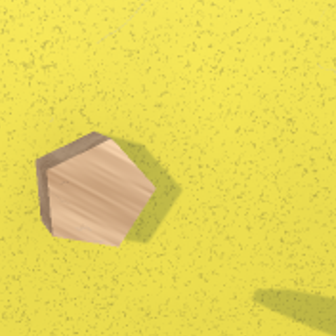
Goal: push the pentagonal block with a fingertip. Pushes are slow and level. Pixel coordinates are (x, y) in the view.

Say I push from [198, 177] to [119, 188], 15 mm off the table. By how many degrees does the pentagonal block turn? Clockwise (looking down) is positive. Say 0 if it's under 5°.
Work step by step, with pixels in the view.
In the view, it goes mostly left.
The center of mass is at [88, 190].
The push's line passes through the center of mass.
Pushing left, through the center of mass, slides it with almost no turn.
Answer: 0
